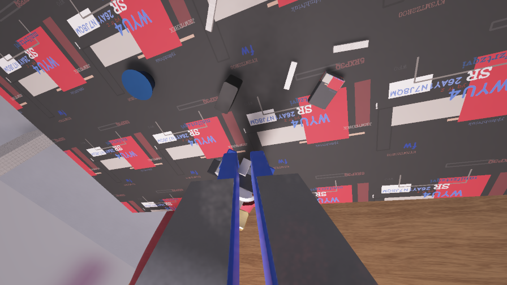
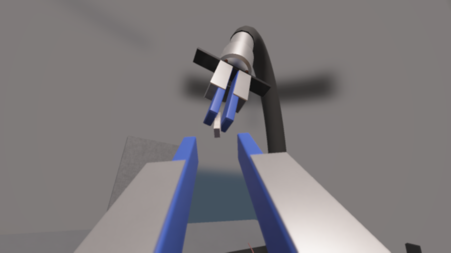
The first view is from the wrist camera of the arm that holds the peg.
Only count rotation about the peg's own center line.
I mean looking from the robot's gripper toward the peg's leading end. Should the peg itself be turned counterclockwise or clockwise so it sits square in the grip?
Counterclockwise
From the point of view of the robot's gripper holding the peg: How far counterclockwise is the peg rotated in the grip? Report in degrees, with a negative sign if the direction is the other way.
-29
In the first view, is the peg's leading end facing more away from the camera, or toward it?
Away
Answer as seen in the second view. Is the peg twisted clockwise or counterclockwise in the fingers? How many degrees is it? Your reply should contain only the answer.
Counterclockwise, 29°
